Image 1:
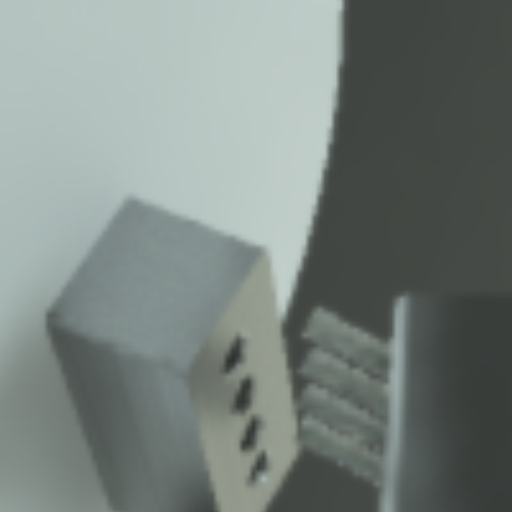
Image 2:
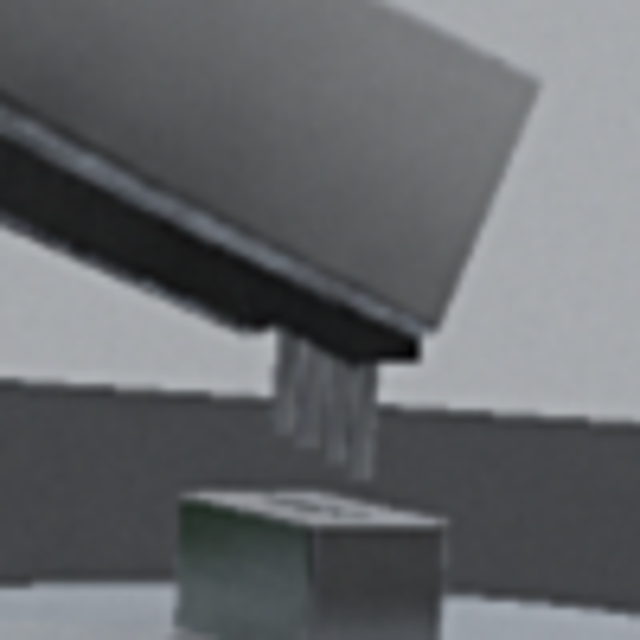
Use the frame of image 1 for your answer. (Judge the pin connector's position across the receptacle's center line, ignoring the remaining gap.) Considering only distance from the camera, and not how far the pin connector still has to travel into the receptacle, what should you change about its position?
Move it farther from the camera
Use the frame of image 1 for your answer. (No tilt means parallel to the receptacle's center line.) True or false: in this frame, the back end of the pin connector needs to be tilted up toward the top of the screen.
True
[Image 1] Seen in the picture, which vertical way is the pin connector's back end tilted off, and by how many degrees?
Down, 6°
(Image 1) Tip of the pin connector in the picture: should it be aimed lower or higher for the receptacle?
lower
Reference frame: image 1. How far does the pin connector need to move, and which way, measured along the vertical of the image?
3.9 mm toward the bottom
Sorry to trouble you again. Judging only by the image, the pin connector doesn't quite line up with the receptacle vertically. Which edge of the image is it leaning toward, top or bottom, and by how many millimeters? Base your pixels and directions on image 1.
Top, 3.9 mm
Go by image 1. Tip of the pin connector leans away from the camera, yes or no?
No
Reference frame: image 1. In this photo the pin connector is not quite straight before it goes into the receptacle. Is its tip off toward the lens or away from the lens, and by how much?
Toward the lens, 6°
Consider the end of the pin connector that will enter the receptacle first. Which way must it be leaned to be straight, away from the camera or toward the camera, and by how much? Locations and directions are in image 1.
Away from the camera, 6°
